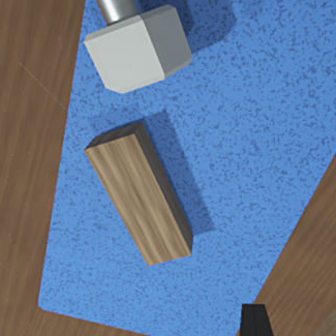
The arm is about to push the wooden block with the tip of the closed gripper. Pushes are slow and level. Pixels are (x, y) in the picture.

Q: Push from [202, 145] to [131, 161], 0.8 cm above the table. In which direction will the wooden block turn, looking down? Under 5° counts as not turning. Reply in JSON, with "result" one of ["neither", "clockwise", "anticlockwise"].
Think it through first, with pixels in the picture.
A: In the picture, it goes mostly left.
The center of mass is at [144, 197].
The push's line passes above the center of mass.
Pushing left, above the center of mass, turns it counterclockwise.
Answer: {"result": "anticlockwise"}
